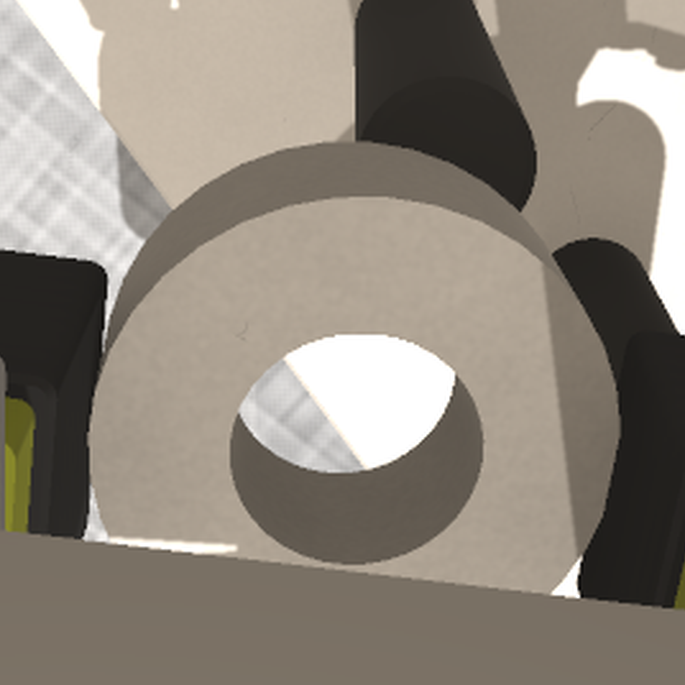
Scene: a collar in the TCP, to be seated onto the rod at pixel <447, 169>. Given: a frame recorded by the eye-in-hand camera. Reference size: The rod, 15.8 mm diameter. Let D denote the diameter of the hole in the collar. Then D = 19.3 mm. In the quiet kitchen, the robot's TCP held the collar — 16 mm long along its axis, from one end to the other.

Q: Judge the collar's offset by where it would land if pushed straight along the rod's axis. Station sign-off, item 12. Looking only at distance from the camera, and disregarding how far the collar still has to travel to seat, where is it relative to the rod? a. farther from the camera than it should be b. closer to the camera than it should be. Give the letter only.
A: a

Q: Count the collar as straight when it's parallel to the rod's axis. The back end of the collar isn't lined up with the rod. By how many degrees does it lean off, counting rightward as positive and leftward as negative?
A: +4°

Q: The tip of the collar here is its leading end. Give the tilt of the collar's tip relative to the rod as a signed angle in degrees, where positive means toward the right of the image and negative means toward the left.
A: -4°

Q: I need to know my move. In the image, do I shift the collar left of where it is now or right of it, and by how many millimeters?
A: Right of it, 10 mm
